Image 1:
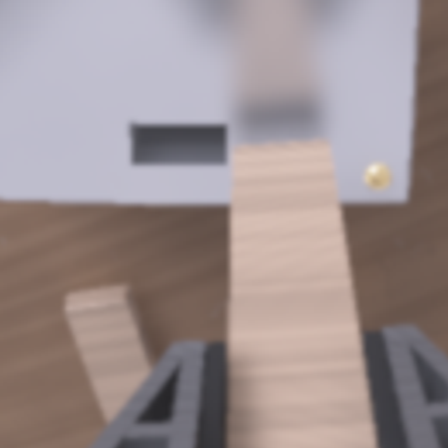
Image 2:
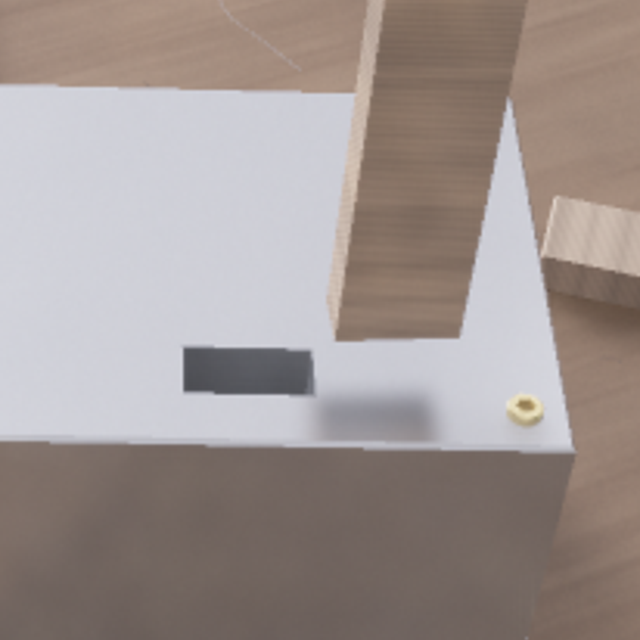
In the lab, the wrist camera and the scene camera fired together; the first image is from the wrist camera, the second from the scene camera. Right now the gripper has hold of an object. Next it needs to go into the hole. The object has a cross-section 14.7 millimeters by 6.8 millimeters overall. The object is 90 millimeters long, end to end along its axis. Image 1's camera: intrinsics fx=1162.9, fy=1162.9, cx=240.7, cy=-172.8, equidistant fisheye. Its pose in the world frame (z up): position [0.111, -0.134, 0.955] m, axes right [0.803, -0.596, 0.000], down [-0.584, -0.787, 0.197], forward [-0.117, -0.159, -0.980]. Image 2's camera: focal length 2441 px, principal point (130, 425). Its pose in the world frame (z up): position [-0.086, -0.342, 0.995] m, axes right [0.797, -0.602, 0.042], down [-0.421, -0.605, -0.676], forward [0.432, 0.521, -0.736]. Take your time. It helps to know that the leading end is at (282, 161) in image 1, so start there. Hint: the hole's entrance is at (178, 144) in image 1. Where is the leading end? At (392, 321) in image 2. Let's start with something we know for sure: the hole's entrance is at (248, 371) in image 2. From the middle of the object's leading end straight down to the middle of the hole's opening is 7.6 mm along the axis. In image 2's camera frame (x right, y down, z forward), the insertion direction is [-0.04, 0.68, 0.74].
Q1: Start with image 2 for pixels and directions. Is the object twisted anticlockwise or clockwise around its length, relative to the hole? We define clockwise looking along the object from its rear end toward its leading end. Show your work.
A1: Across its leading end, its midline runs from (333, 323) to (450, 320)
Matched to the hole, that would run from (333, 320) to (451, 323)
So it's rolled about 4° anticlockwise
Answer: Anticlockwise
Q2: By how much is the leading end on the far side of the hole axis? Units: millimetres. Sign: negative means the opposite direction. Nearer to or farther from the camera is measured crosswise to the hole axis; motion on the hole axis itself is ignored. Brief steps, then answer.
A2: Image 2: leading end at (392, 321), hole at (248, 371)
Image 1: leading end at (282, 161), hole at (178, 144)
Let g be the gap along the axis, d the offset away from image 2's camera, and s the offset to the right in image 2
s ≈ 15.8 mm
In image 2 it looks 7.5 mm out along the axis: 0.7 g + 0.72 d - 0.03 s = 7.5
In image 1 it looks 0.8 mm out along the axis: 0.46 g - 0.89 d + 0.04 s = 0.8
Solving: g = 7.6 mm, d = 3.7 mm
Answer: 3.7
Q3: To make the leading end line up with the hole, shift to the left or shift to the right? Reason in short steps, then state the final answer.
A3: Leading end at (392, 321), hole at (248, 371)
Gap along the axis ≈ 7.6 mm
Pushed straight in, it lands at (384, 367)
Its miss has a component of 134.0 px to the right
Scale that way ≈ 8.48 px/mm
Offset = 134.0 / 8.48 = 15.8 mm
Answer: Left
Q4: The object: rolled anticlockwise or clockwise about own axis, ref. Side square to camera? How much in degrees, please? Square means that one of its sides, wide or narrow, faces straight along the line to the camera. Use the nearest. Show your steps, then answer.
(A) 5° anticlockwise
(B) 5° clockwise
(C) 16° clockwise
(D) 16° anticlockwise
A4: Across its leading end, its midline runs from (333, 323) to (450, 320)
Square to the camera, that would run from (333, 312) to (451, 331)
So it's rolled about 16° anticlockwise
Answer: D
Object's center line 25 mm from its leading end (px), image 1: (288, 246)
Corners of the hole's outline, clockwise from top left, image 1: (129, 123), (227, 123), (227, 165), (131, 165)
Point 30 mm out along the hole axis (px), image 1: (168, 243)
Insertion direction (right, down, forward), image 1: [0.00, -0.20, 0.98]
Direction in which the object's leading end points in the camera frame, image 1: [0.00, -0.20, 0.98]
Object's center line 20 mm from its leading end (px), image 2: (414, 193)
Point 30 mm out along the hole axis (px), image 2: (270, 180)
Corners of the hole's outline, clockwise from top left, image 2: (182, 346), (312, 349), (316, 395), (184, 393)
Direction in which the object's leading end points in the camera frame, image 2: [-0.04, 0.68, 0.74]
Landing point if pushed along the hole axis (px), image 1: (280, 138)
